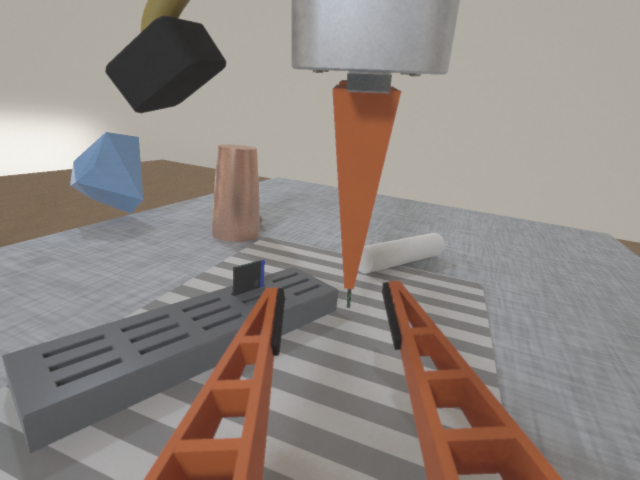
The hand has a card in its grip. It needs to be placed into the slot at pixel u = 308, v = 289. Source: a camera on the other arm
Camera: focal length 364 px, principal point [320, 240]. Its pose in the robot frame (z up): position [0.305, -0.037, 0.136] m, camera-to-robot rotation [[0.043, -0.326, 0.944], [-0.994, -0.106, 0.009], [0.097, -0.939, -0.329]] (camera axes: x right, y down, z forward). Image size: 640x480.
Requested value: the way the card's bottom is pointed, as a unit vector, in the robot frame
[0.11, -0.06, -0.99]

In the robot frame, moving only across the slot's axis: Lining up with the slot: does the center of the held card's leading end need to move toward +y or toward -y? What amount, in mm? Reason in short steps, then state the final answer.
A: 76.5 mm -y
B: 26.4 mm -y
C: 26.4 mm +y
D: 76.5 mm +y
Move to the right ≈ -27.2 mm, along [-0.03, -1.00, 0.00]
Move further from the camera ≈ 25.2 mm, along [1.00, -0.03, 0.00]
y: -27.2 × -1.0 + 25.2 × -0.03 = 26.4 mm
Final answer: C

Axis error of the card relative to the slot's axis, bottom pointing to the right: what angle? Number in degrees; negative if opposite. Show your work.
Bottom at [348, 296]
10 mm back along its center line: [349, 283]
If it were straight, that would be at [350, 282]
The difference has a component of 0.9 px to the left
At about 1.63 px/mm, that's 0.9 / 1.63 = 0.6 mm
Its rear end leans asin(0.6 / 10) = 3° that way, so its bottom points to the right
Final answer: 3

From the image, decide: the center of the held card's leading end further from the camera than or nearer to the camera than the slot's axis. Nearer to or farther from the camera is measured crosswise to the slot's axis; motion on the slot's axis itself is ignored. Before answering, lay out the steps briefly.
Bottom at [348, 296], slot at [308, 289]
Gap along the axis ≈ 11.3 mm
Pushed straight in, it lands at [346, 312]
Its miss has a component of 18.1 px nearer to the camera
Scale that way ≈ 0.72 px/mm
Offset = 18.1 / 0.72 = 25.1 mm
Final answer: nearer

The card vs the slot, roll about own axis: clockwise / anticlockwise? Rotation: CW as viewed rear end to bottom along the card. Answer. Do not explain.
anticlockwise

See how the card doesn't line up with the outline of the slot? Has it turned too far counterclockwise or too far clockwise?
counterclockwise

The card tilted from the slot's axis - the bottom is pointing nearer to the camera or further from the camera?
further

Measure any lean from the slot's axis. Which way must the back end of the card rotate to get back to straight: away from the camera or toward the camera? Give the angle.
Away from the camera, 7°

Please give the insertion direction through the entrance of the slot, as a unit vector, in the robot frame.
[0.00, 0.00, -1.00]

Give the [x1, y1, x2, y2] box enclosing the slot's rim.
[293, 283, 322, 295]

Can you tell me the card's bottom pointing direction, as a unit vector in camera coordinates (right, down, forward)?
[-0.03, 0.90, 0.43]
